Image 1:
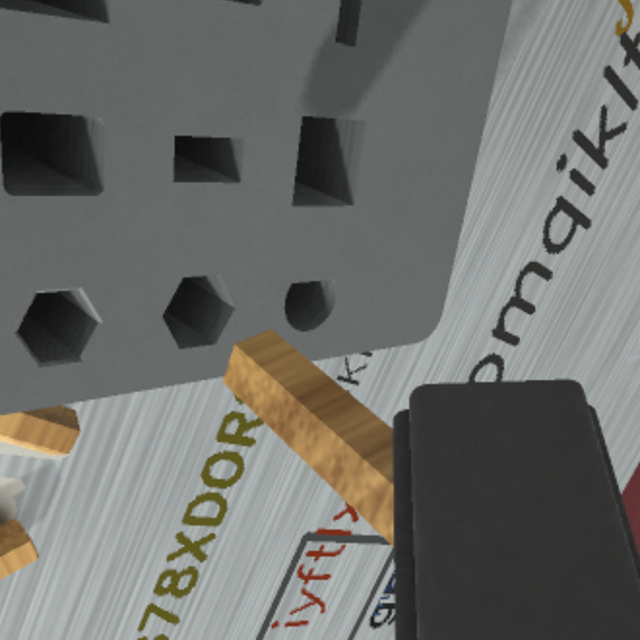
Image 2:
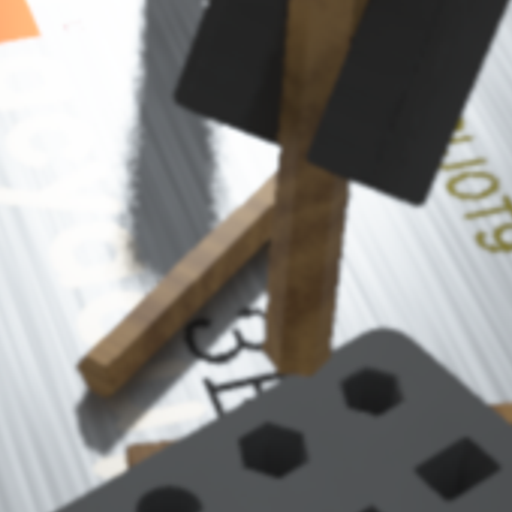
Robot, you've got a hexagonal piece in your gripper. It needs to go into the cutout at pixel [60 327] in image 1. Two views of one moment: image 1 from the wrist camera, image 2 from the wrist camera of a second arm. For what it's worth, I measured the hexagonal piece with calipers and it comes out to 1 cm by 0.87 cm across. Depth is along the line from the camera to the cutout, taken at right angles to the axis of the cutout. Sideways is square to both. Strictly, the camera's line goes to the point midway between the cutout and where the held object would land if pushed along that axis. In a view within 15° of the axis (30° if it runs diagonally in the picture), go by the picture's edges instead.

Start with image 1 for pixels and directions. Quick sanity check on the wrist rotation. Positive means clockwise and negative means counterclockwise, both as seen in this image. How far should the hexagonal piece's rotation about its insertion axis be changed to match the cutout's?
18°
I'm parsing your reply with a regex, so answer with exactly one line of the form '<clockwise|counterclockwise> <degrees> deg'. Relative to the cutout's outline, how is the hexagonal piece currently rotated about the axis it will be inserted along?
counterclockwise 18 deg
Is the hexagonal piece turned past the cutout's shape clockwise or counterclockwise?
counterclockwise
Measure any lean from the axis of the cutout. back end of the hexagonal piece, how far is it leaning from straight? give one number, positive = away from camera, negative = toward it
-2°
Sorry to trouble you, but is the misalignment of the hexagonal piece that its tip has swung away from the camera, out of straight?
Yes
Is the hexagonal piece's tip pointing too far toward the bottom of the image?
No
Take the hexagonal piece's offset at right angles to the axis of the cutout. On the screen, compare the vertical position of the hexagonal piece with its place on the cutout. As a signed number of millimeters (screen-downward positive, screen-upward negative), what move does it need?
+10.4 mm
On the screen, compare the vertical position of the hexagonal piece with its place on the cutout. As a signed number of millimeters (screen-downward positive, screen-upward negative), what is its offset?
-10.4 mm
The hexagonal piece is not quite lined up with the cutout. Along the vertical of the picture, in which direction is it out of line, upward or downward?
Upward
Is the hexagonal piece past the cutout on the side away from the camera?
Yes
